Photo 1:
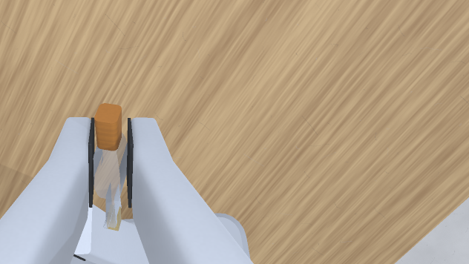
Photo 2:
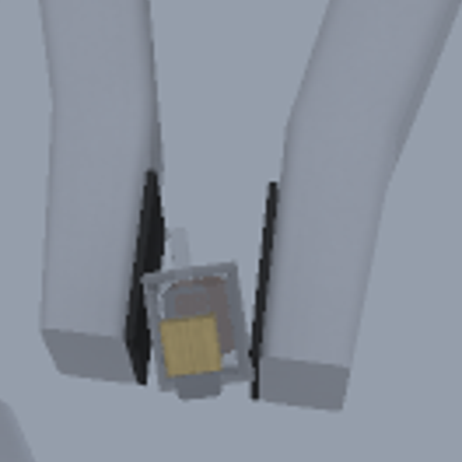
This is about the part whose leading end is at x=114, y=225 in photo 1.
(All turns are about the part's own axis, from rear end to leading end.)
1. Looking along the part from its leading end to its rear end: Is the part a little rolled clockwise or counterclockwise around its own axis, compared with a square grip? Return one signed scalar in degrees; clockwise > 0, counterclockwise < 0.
-14.7
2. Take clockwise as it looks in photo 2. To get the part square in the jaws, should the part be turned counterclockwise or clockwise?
clockwise
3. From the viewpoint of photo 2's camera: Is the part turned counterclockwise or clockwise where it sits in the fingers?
counterclockwise
